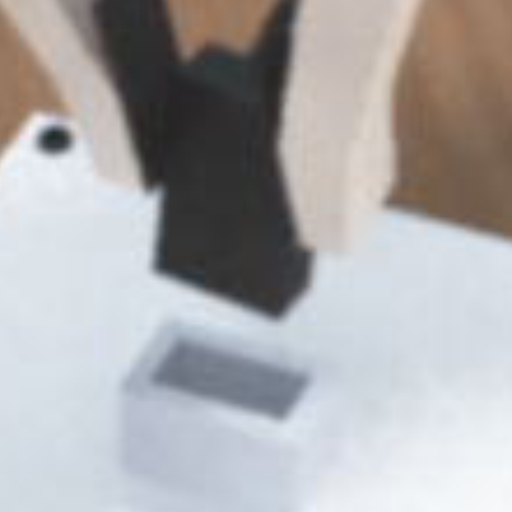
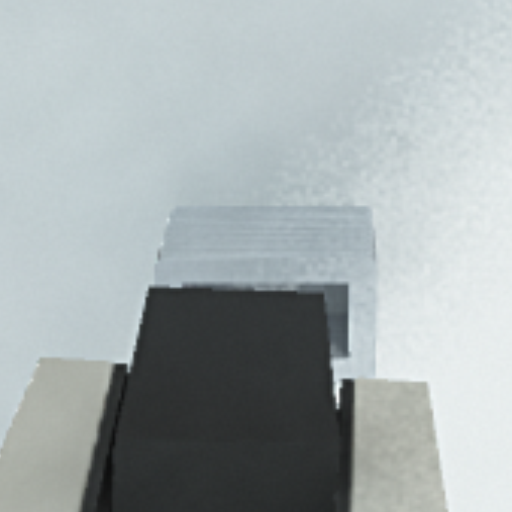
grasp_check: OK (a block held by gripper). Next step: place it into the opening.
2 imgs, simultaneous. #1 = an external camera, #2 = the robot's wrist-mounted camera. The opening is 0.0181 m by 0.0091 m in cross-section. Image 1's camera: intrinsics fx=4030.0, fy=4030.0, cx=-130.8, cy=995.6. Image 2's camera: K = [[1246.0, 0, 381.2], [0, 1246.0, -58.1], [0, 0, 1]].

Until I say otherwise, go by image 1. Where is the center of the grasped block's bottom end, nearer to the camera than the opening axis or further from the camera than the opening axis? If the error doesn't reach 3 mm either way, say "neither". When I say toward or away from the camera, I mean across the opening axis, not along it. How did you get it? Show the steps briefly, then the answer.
Image 1: tip at (230, 280), opening at (231, 379)
Image 2: tip at (234, 328), opening at (266, 321)
Let g be the gap along the axis, d the offset away from image 1's camera, and s the offset to the right in image 1
s ≈ -0.3 mm
In image 1 it looks 11.7 mm out along the axis: 0.75 g + 0.66 d = 11.7
In image 2 it looks 1.0 mm out along the axis: 0.5 g - 0.76 d - 0.42 s = 1.0
Solving: g = 10.5 mm, d = 5.8 mm
So: Further
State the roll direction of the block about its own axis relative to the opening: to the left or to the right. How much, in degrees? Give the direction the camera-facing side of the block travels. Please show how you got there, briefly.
Across its tip, its midline runs from (167, 255) to (294, 305)
Matched to the opening, that would run from (165, 258) to (297, 302)
So it's rolled about 4° to the left
So: Left, 4°
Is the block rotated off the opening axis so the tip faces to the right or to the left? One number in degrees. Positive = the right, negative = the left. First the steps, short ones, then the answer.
Tip at (230, 280)
20 mm back along its center line: (249, 140)
If it were straight, that would be at (233, 145)
The difference has a component of 15.1 px to the right
At about 8.63 px/mm, that's 15.1 / 8.63 = 1.7 mm
Its tail end leans asin(1.7 / 20) = 5° that way, so its tip points to the left
So: -5
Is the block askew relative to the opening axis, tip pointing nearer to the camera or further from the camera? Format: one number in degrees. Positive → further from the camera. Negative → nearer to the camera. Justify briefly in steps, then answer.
Tip at (230, 280)
20 mm back along its center line: (249, 140)
If it were straight, that would be at (233, 145)
The difference has a component of 5.7 px further from the camera
At about 5.39 px/mm, that's 5.7 / 5.39 = 1.1 mm
Its tail end leans asin(1.1 / 20) = 3° that way, so its tip points nearer to the camera
So: -3
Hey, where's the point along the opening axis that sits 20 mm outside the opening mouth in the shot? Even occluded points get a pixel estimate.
(234, 248)
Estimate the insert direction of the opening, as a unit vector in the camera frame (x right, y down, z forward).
[0.05, 0.65, 0.76]
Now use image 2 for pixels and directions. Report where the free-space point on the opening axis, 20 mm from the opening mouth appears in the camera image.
(253, 432)
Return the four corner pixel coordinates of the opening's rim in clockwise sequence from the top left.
(182, 283), (349, 282), (349, 358), (184, 359)
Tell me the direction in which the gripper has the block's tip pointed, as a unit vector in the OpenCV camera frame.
[-0.09, -0.14, 0.99]
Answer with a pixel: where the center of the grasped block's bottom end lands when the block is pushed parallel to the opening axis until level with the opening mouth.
(242, 277)
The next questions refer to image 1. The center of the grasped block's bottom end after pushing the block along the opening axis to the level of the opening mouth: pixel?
(229, 347)
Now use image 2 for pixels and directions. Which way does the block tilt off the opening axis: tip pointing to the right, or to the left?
Left
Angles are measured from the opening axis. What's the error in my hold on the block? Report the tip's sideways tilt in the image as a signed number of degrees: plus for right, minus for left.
-3°
